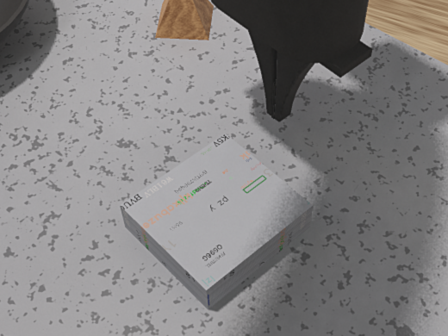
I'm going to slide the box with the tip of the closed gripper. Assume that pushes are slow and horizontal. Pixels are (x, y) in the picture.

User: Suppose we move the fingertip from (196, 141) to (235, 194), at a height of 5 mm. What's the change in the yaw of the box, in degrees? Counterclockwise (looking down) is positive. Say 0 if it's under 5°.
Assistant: -21
